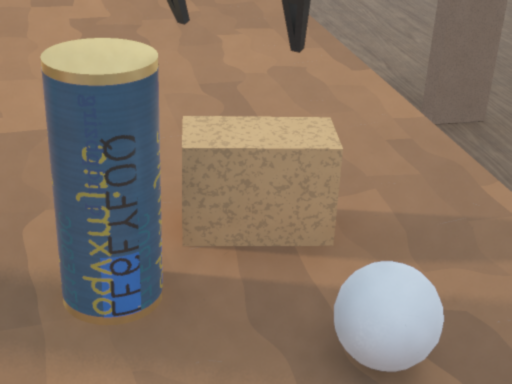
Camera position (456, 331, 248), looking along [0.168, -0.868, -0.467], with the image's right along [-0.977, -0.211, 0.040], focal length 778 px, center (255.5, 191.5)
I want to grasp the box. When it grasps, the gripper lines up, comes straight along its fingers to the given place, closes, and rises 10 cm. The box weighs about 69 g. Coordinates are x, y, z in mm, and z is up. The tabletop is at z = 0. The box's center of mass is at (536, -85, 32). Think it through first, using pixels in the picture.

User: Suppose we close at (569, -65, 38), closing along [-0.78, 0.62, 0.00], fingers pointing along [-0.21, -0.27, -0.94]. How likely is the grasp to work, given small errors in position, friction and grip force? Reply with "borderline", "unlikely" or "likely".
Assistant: Open fingertips: (168, 161) and (227, 199)
Their height above the table: 38 mm
Way in: clear.
The fingers overlap it by 29 mm from their tips.
They meet a corner or a slope.
That's too steep for friction to hold.
Answer: unlikely
